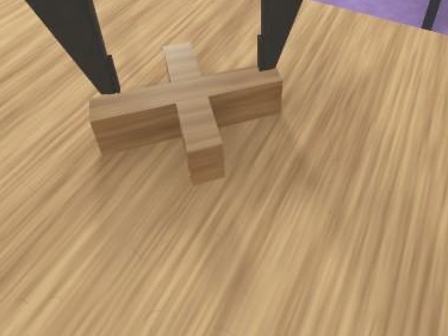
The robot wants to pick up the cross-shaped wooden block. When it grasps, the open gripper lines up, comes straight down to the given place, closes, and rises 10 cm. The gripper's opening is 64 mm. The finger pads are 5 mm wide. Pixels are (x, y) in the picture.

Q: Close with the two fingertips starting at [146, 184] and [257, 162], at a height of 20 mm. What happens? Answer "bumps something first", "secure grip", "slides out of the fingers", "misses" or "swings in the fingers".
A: misses
